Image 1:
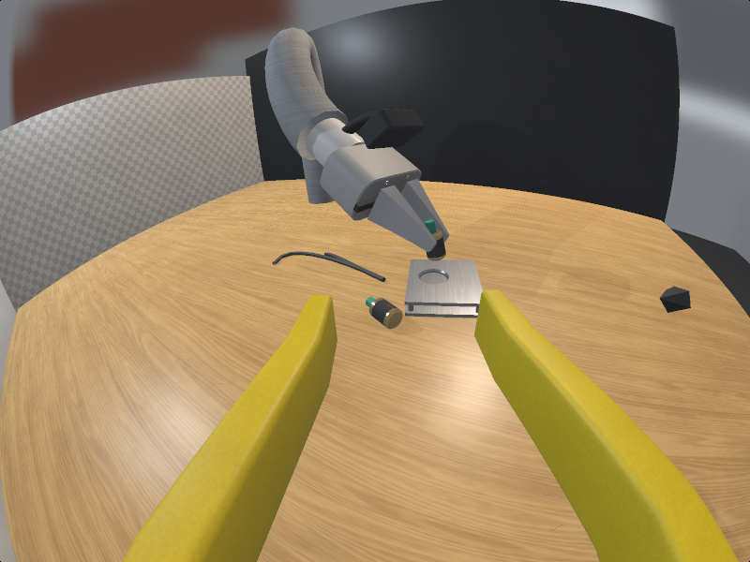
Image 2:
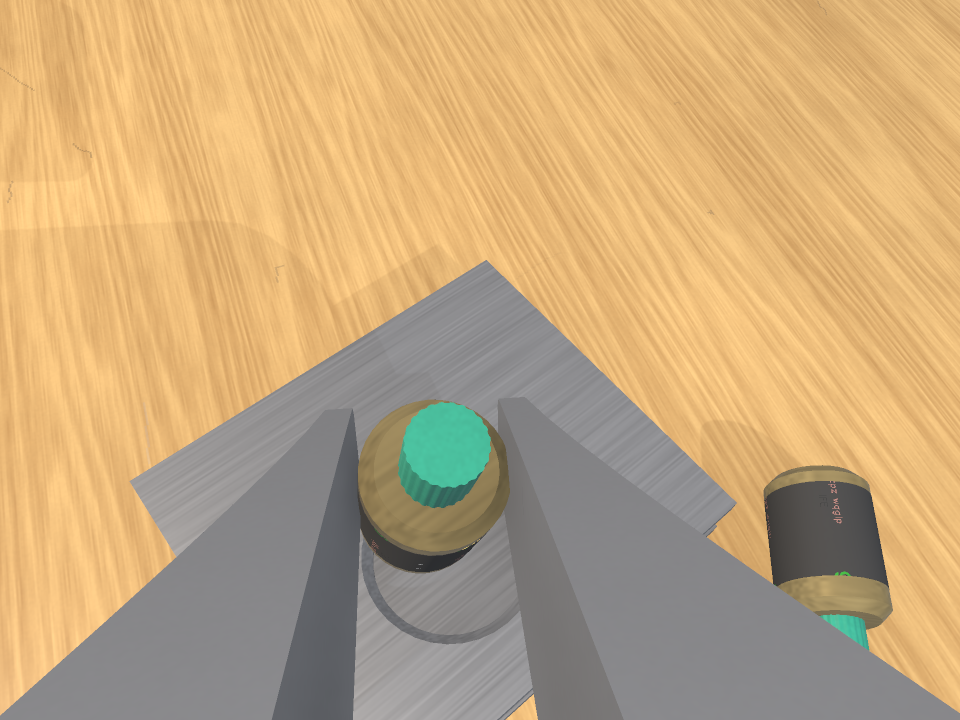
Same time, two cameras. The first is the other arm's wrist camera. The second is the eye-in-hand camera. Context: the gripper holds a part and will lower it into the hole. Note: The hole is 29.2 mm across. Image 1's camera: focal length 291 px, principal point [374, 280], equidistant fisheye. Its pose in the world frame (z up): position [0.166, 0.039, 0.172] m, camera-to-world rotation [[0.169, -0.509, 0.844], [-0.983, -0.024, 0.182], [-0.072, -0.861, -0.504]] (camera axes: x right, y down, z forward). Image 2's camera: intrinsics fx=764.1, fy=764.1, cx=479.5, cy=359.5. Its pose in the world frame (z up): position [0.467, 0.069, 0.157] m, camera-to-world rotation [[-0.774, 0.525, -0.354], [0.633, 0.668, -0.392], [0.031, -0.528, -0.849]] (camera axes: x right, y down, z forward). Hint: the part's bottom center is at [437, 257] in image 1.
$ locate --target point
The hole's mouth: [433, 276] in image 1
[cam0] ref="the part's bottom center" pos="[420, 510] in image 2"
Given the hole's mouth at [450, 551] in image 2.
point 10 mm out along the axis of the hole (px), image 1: [433, 268]
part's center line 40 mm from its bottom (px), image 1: [429, 221]
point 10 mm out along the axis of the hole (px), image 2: [450, 533]
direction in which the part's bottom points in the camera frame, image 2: [-0.15, 0.37, 0.92]
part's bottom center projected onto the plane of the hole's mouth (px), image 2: [424, 551]
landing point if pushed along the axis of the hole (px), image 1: [436, 274]
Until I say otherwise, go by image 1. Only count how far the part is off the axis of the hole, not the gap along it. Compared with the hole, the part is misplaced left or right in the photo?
Right
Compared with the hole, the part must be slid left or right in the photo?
Left
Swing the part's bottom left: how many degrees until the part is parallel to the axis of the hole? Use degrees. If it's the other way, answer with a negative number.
+12
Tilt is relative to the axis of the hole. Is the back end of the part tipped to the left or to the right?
left
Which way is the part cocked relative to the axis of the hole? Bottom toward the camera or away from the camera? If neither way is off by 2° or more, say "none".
none
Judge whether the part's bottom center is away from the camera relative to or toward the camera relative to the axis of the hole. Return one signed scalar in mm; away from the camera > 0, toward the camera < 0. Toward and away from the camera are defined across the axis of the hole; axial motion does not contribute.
+4
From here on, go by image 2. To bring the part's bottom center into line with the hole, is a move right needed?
yes
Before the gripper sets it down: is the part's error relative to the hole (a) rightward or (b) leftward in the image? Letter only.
b
